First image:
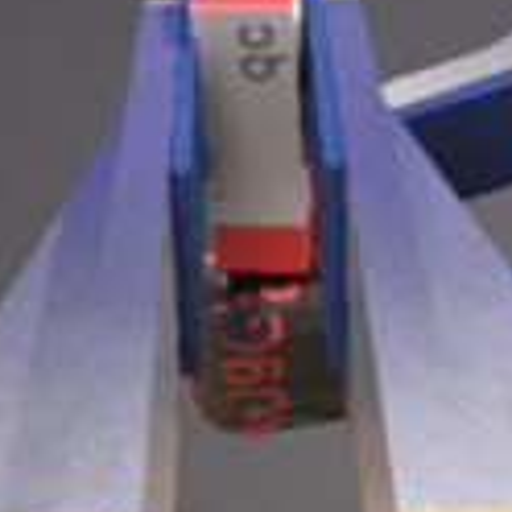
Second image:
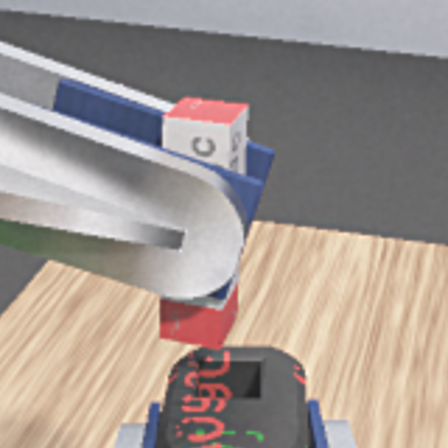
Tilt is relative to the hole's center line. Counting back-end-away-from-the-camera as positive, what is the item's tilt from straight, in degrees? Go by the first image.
4 degrees
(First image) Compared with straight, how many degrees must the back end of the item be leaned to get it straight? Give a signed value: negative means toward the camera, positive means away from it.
-4°
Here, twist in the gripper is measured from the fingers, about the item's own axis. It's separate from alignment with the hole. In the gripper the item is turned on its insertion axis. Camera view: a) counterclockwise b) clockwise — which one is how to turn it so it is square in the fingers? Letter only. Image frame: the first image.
a
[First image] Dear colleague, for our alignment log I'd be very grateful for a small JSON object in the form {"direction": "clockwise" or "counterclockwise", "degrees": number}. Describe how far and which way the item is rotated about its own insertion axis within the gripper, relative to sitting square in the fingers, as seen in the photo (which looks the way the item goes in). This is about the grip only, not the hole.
{"direction": "clockwise", "degrees": 6}
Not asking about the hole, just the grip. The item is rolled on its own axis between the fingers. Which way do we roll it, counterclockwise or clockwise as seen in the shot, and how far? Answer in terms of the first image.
Counterclockwise, 6°
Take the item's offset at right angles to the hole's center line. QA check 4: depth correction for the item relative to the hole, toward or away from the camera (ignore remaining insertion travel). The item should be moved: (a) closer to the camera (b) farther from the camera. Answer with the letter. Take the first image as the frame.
b
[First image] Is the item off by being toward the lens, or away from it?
Toward the lens, 4 mm.
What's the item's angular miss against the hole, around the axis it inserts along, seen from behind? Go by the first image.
13 degrees clockwise
